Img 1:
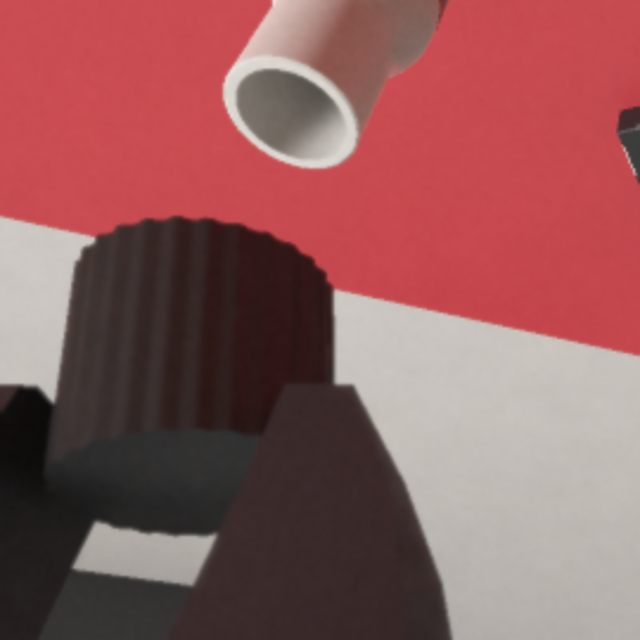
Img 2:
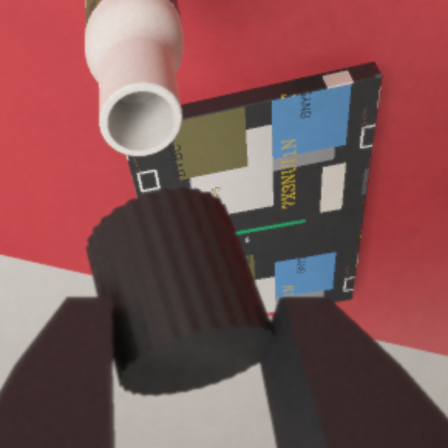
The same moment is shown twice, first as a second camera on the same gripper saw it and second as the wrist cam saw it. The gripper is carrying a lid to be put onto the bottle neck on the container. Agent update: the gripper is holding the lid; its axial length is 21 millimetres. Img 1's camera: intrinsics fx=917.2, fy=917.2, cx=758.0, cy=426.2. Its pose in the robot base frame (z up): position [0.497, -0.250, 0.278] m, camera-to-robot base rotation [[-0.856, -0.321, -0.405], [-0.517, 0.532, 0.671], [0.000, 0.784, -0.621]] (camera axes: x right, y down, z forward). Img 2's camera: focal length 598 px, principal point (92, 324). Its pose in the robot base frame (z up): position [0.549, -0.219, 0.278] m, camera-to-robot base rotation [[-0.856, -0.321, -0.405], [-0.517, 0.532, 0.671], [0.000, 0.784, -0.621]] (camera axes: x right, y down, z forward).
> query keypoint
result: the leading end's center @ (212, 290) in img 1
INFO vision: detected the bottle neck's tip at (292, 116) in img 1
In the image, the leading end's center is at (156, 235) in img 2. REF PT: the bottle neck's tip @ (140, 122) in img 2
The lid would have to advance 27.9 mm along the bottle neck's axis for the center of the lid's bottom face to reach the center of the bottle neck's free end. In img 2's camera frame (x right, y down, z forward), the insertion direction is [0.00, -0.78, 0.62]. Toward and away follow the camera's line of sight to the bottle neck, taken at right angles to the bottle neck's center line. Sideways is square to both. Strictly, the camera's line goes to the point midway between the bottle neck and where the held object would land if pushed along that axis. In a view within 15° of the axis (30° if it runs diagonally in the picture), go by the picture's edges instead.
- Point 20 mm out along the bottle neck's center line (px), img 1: (228, 231)
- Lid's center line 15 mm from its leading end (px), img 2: (185, 326)
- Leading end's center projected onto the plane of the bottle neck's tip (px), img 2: (146, 125)
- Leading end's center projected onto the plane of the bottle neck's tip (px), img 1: (302, 121)

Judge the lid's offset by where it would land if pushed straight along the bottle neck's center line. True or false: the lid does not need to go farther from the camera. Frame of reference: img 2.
True

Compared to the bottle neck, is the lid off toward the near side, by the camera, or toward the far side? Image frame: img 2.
Toward the far side, 0.7 mm.

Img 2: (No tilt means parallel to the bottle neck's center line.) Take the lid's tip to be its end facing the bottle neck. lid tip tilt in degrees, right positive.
-10

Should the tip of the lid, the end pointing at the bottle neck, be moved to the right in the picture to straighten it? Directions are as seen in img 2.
Yes

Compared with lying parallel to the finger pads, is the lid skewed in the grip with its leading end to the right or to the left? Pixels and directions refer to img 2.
Left

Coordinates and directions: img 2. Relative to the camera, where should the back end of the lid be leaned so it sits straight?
Toward the camera

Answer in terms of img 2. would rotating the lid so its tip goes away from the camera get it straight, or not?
yes
